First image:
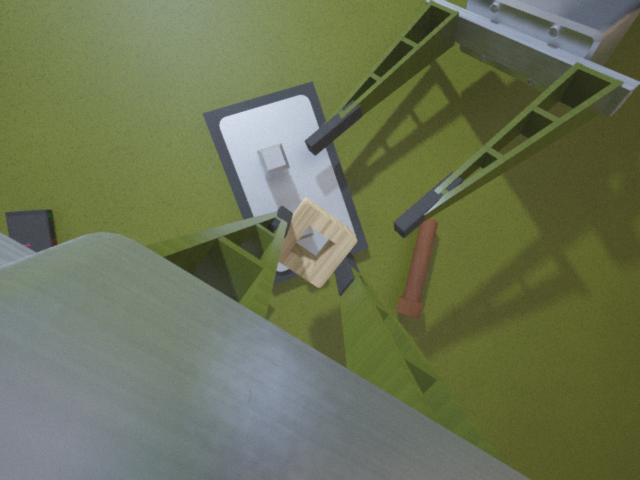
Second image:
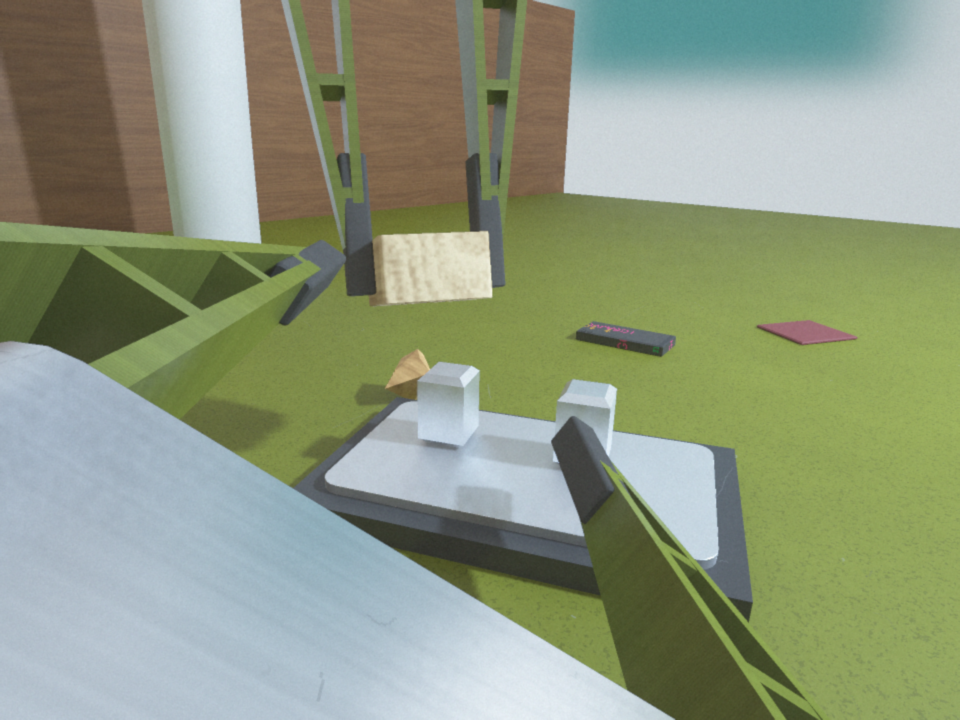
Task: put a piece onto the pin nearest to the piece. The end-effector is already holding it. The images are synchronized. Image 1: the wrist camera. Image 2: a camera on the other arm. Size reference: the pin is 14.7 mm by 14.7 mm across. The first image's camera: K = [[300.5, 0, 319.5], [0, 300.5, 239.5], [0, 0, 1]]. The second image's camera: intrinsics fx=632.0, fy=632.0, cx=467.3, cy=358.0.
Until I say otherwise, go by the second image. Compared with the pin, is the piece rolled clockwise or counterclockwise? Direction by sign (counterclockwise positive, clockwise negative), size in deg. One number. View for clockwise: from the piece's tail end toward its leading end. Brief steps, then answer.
Across its leading end, its midline runs from [375, 305] to [477, 299]
Matched to the pin, that would run from [381, 305] to [477, 298]
So it's rolled about 35° counterclockwise
Answer: 35
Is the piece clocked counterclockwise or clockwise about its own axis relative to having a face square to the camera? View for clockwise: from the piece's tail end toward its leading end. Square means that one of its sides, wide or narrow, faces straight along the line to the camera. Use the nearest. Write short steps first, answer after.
Across its leading end, its midline runs from [375, 305] to [477, 299]
Square to the camera, that would run from [375, 305] to [479, 298]
So it's rolled about 13° counterclockwise
Answer: counterclockwise
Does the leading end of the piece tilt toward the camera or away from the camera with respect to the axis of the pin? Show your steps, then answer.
If it were straight, the piece would be seen about 75° from end-on
It's seen about 91° from end-on
Its tail end leans 91 - 75 = 16° away from the camera, so its leading end points toward the camera
Answer: toward
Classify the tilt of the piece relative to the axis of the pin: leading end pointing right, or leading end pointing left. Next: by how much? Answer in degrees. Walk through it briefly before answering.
Leading end at [427, 302]
10 mm back along its center line: [425, 267]
If it were straight, that would be at [427, 268]
The difference has a component of 2.4 px left
At about 3.48 px/mm, that's 2.4 / 3.48 = 0.7 mm
Its tail end leans asin(0.7 / 10) = 4° that way, so its leading end points right
Answer: 4° right
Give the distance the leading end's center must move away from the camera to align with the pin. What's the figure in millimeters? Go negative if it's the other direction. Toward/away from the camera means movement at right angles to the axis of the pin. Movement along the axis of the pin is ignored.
0.6
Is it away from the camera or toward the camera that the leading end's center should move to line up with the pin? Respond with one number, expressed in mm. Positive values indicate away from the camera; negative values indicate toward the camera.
0.6
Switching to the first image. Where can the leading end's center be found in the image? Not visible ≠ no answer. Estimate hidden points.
[312, 236]
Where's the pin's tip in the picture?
[299, 227]
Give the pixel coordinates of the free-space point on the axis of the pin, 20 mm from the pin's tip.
[303, 228]
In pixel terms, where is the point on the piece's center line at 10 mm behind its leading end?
[312, 242]
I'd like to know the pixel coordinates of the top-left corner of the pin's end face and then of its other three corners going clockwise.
[287, 222], [304, 216], [310, 233], [293, 239]
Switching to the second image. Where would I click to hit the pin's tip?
[449, 369]
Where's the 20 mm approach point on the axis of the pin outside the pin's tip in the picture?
[449, 305]
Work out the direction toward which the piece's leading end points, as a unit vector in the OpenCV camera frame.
[0.07, 0.99, 0.08]
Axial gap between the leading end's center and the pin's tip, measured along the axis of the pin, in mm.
21.2 mm
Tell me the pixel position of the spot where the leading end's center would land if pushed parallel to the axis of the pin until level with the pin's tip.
[428, 370]
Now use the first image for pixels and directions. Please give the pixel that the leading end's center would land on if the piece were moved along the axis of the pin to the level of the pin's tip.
[306, 234]
